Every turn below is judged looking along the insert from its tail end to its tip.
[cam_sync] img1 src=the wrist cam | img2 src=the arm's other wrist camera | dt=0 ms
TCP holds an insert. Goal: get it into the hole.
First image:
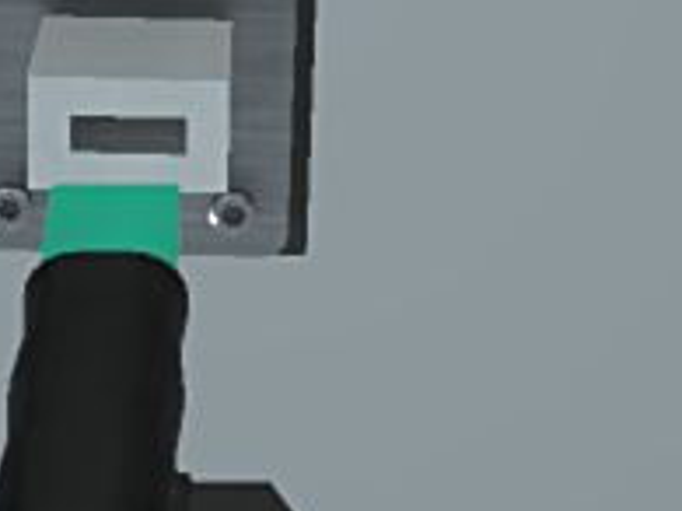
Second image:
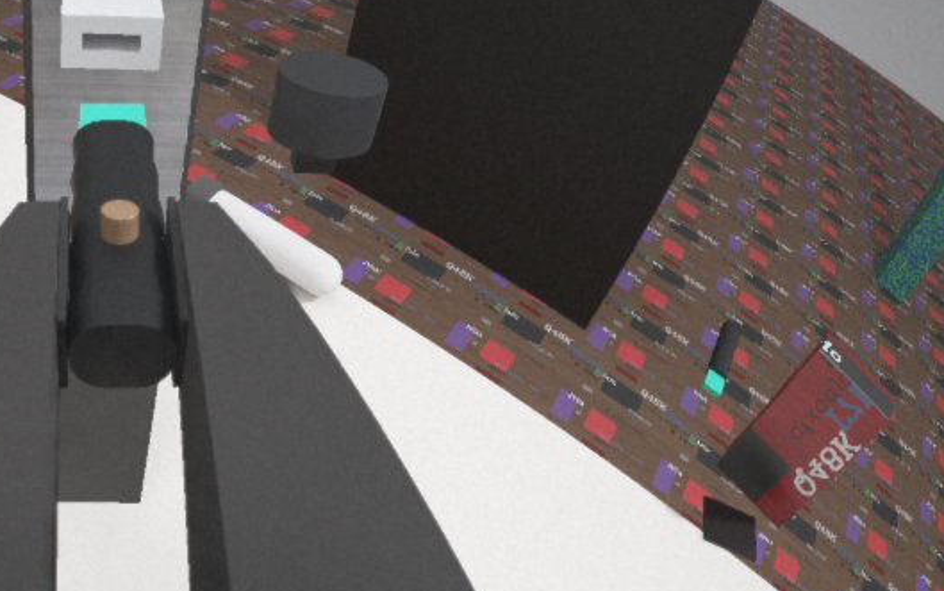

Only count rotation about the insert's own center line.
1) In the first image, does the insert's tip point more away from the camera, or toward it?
away
